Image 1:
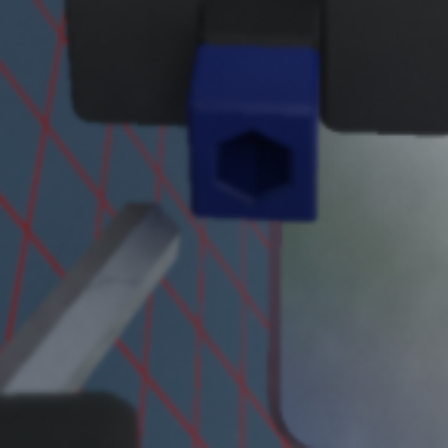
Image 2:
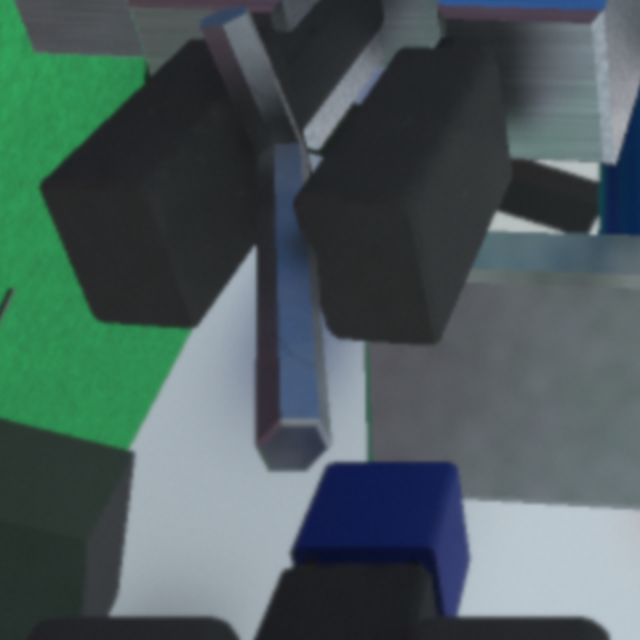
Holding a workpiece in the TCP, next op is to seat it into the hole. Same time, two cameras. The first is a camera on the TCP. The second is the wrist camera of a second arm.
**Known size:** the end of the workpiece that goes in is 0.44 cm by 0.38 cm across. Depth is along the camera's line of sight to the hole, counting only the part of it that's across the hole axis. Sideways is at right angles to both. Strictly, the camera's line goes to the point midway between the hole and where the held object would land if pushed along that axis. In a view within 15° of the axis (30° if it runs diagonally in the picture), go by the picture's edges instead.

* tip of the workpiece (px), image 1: (153, 227)
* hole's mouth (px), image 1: (252, 167)
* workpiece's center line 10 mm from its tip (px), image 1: (65, 338)
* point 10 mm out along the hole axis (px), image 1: (241, 293)
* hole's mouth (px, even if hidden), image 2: (401, 509)
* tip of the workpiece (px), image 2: (294, 448)
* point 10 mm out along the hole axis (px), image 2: (438, 392)
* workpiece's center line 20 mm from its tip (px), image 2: (287, 271)
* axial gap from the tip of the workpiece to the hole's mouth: 0.9 mm
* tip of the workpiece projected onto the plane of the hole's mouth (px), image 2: (289, 459)
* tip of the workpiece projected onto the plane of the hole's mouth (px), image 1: (155, 217)

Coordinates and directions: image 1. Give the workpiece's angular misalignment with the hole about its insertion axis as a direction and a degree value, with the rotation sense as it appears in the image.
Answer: clockwise 11 deg

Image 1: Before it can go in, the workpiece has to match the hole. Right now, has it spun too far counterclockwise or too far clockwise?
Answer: clockwise

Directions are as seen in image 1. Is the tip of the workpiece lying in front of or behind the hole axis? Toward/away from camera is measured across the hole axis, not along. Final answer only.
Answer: behind

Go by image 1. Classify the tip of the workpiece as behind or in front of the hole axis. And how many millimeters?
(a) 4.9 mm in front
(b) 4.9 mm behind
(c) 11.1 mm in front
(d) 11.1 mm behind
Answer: b

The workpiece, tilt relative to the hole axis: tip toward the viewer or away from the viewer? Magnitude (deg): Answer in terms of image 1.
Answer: 0°

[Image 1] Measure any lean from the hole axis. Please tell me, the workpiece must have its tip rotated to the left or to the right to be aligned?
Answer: To the left.

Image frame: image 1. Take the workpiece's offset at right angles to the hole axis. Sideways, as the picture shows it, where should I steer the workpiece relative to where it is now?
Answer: Further right

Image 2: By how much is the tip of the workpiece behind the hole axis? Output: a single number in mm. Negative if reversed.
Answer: -1.4
